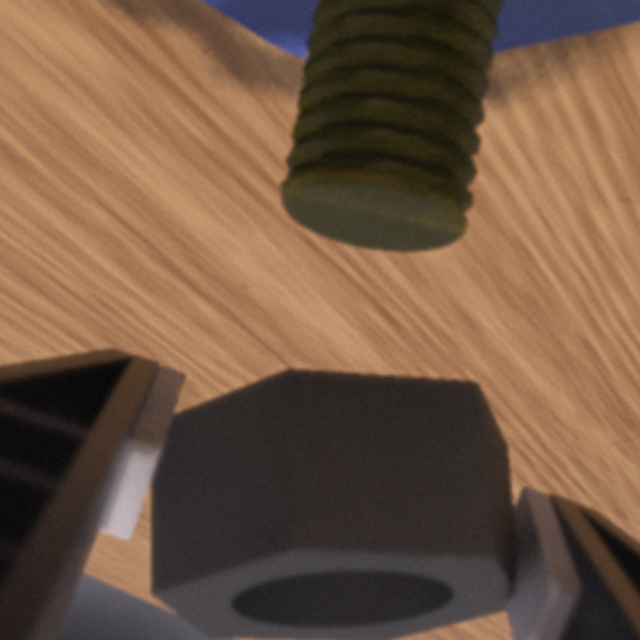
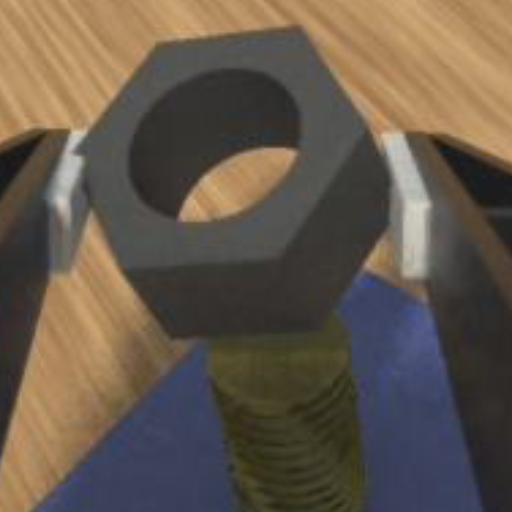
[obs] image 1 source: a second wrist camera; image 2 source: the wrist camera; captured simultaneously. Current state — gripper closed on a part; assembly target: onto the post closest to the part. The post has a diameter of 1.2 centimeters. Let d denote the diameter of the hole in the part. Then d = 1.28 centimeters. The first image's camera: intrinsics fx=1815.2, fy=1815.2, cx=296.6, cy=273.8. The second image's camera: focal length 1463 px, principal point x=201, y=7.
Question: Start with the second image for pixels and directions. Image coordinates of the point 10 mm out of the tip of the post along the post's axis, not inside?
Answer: x=261, y=259
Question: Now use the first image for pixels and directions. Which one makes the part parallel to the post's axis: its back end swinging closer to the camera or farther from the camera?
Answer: farther
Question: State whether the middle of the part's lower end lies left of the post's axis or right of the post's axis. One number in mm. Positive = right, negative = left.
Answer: -0.2
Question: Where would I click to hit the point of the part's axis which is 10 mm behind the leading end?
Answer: x=342, y=597
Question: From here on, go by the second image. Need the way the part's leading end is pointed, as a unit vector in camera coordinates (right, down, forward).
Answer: [0.33, 0.63, 0.71]
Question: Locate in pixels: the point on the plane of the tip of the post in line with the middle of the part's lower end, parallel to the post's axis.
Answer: x=276, y=328
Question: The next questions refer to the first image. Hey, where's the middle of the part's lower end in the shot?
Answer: x=333, y=431
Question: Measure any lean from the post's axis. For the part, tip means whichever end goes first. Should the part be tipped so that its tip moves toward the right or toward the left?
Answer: Its tip should move toward the right.
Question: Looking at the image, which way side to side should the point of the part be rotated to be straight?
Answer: Right
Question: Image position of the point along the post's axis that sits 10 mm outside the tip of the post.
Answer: x=346, y=375
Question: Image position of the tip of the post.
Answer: x=372, y=219
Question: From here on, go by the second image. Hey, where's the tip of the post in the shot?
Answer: x=275, y=341
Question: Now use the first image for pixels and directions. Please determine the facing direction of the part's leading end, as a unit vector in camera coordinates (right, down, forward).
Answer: [-0.04, -0.91, 0.42]
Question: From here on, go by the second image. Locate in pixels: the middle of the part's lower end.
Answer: x=257, y=219
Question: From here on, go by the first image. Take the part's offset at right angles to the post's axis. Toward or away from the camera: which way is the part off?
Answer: Away from the camera
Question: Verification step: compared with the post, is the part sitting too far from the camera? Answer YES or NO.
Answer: YES
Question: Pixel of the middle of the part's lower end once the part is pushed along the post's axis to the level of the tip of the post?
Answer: x=368, y=225
